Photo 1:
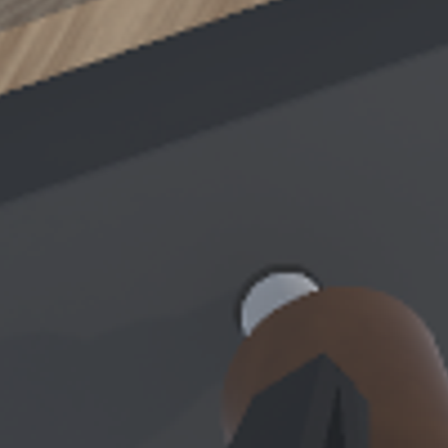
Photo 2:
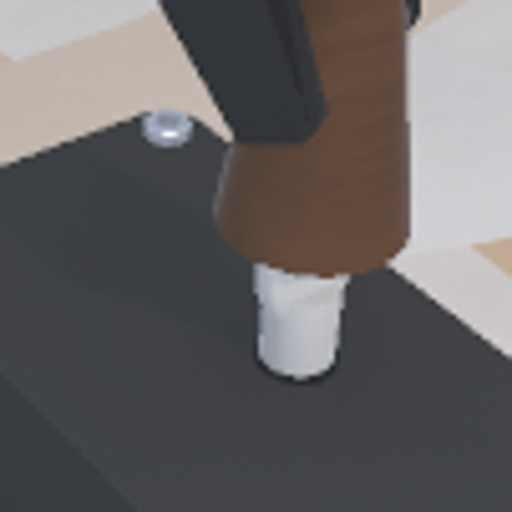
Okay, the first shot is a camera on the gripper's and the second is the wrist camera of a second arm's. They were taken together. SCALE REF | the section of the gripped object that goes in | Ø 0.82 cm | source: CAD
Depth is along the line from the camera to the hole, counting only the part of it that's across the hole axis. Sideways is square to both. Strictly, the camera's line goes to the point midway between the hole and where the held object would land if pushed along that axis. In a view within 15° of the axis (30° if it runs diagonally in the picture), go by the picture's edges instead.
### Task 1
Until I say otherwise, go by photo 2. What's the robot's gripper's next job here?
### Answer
It's lined up and straight, so slide it straight in.
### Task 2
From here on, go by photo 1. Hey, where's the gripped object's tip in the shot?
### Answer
[281, 311]
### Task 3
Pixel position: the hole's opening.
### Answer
[280, 308]
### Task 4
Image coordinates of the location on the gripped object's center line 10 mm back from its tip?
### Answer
[308, 355]
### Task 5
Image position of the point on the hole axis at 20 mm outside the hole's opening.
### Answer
[336, 401]
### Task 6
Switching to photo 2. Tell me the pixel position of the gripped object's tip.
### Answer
[296, 352]
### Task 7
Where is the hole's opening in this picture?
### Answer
[295, 357]
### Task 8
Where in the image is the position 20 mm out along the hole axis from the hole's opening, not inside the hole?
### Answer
[313, 207]
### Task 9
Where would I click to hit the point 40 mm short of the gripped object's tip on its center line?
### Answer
[333, 35]
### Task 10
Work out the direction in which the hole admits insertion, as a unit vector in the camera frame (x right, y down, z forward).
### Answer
[-0.03, 0.83, 0.56]
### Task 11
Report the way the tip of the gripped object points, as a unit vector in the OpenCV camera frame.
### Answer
[-0.03, 0.83, 0.56]
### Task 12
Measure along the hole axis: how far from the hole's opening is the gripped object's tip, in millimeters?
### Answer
0.6 mm
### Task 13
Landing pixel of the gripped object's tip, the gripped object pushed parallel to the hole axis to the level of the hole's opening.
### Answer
[295, 357]
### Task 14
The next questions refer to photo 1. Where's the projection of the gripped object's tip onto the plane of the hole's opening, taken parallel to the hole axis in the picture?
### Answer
[280, 308]
